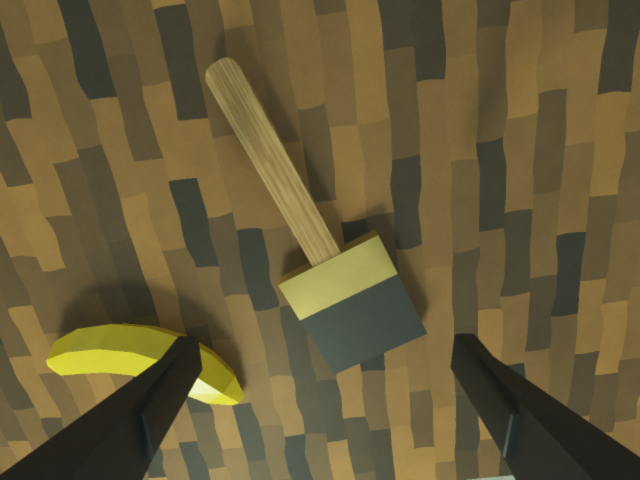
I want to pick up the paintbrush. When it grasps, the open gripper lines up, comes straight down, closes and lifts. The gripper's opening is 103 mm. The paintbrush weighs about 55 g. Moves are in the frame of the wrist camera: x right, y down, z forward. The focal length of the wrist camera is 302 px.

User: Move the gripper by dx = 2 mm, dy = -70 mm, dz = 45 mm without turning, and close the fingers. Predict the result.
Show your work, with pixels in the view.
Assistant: Open fingertips: [236, 198] and [420, 196]
Their height above the table: 6 mm
Way in: clear.
The fingers overlap it by 6 mm from their tips.
Width at the pads: 22 mm
Once gripped, the pads press on it head-on.
Weight: about 55 g
Center of mass: [329, 261], 43 mm horizontally from the middle of where it's gripped
The pads can hold that.
Answer: It's held firmly, and lifts cleanly.
